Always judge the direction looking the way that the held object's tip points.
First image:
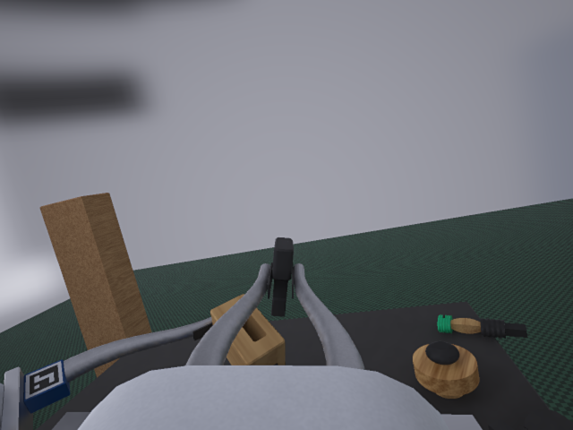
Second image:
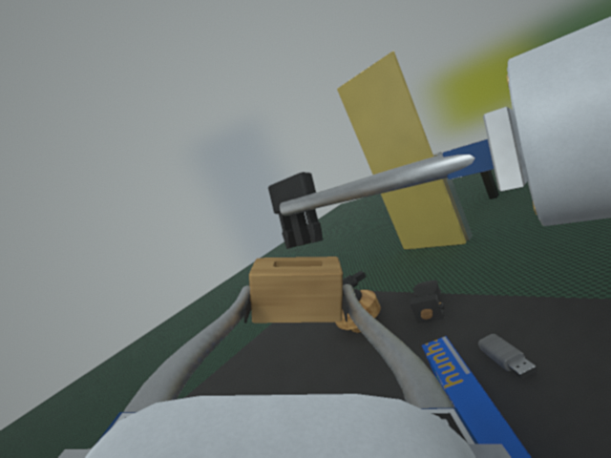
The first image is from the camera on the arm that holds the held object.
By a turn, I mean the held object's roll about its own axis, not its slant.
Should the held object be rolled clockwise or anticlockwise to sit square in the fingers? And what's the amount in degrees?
clockwise, 1 degree
